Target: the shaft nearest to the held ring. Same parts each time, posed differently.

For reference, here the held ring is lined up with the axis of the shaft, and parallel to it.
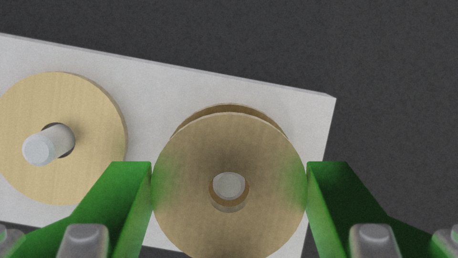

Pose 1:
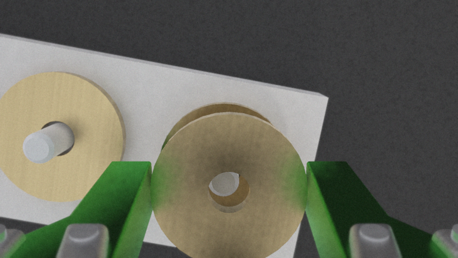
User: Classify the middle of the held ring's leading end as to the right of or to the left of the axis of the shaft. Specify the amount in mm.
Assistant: Right, 1.4 mm

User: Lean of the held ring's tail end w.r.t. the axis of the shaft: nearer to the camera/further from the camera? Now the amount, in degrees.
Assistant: 0.0°
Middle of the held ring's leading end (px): (228, 187)

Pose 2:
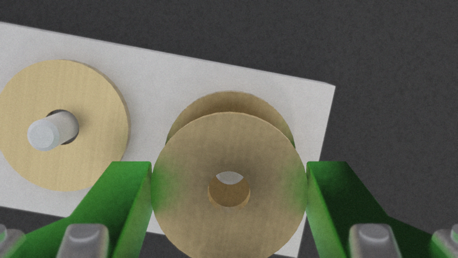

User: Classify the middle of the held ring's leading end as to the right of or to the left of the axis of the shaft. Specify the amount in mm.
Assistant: Left, 0.3 mm

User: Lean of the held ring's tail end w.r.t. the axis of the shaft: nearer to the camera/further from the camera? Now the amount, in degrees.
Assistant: Nearer, 1.8°
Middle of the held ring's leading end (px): (229, 187)
